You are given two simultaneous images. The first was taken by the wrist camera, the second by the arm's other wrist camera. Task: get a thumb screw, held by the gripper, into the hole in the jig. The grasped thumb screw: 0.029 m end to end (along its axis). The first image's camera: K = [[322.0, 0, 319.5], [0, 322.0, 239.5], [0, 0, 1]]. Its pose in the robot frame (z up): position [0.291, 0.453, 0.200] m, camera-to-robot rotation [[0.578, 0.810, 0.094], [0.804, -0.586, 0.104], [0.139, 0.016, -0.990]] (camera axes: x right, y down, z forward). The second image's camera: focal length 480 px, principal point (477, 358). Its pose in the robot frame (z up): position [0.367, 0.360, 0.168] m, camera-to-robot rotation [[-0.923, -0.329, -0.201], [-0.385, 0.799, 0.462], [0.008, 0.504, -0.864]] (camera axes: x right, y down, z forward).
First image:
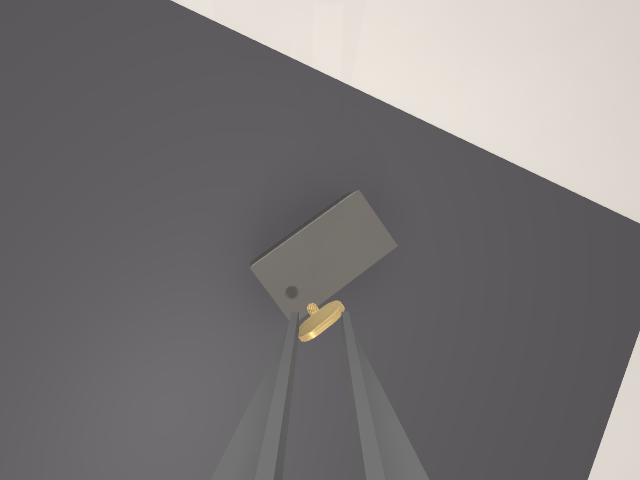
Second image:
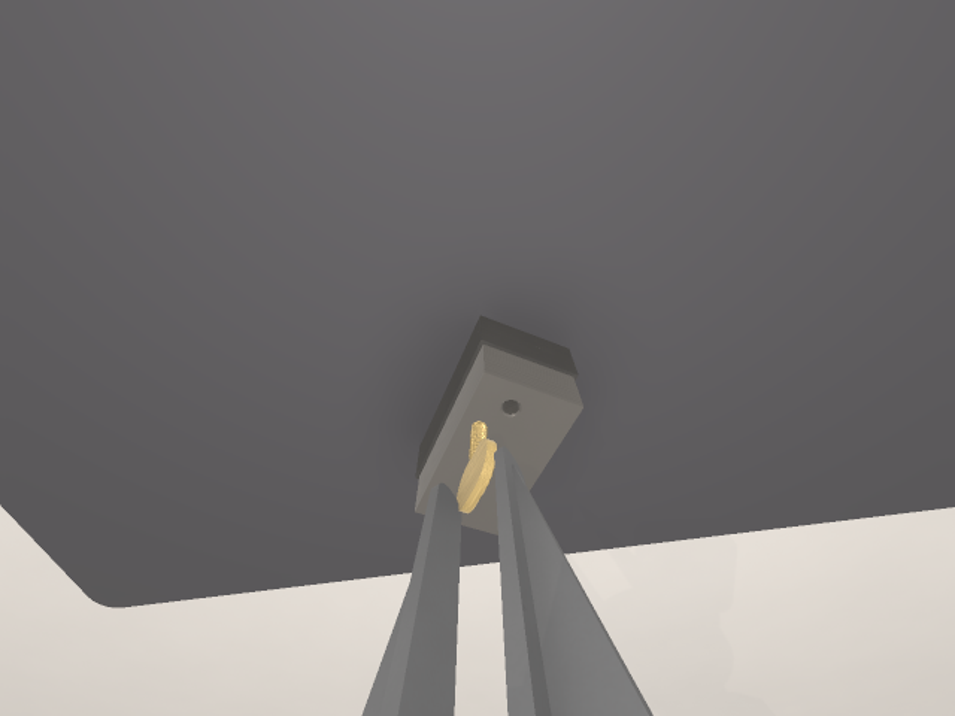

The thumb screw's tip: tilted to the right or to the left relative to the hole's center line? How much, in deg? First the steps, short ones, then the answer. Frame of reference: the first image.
Tip at (312, 308)
20 mm back along its center line: (319, 319)
If it were straight, that would be at (317, 318)
The difference has a component of 2.4 px to the right
At about 2.4 px/mm, that's 2.4 / 2.4 = 1.0 mm
Its rear end leans asin(1.0 / 20) = 3° that way, so its tip points to the left
Answer: 3° left
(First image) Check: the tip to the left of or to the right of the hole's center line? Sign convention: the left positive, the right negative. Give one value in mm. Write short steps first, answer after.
Tip at (312, 308), hole at (292, 292)
Gap along the axis ≈ 10.3 mm
Pushed straight in, it lands at (309, 303)
Its miss has a component of 17.6 px to the right
Scale that way ≈ 1.98 px/mm
Offset = 17.6 / 1.98 = 8.9 mm
Answer: -8.9
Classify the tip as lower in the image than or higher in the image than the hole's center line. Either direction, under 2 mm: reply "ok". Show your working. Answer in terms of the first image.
Tip at (312, 308), hole at (292, 292)
Gap along the axis ≈ 10.3 mm
Pushed straight in, it lands at (309, 303)
Its miss has a component of 11.5 px toward the bottom of the picture
Scale that way ≈ 1.98 px/mm
Offset = 11.5 / 1.98 = 5.8 mm
Answer: lower
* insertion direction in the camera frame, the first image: [-0.14, -0.02, 0.99]
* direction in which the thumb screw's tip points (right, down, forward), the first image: [-0.19, -0.03, 0.98]
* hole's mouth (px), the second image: (510, 408)
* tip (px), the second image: (479, 427)
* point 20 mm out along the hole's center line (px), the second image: (515, 448)
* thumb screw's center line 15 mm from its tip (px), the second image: (477, 460)
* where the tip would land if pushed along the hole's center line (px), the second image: (478, 407)
